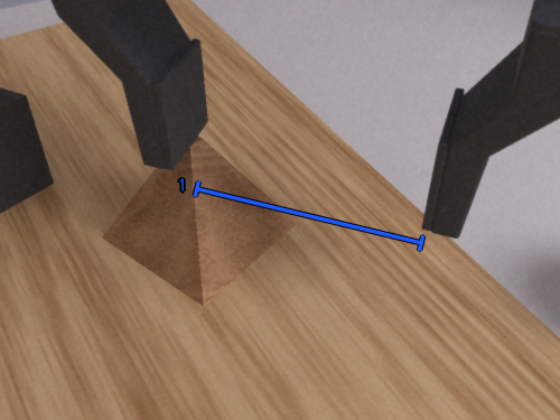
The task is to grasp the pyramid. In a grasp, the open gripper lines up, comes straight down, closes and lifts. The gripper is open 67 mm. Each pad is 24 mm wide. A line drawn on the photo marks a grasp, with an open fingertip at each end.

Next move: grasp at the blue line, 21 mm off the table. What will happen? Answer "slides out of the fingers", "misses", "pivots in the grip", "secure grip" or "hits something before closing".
hits something before closing
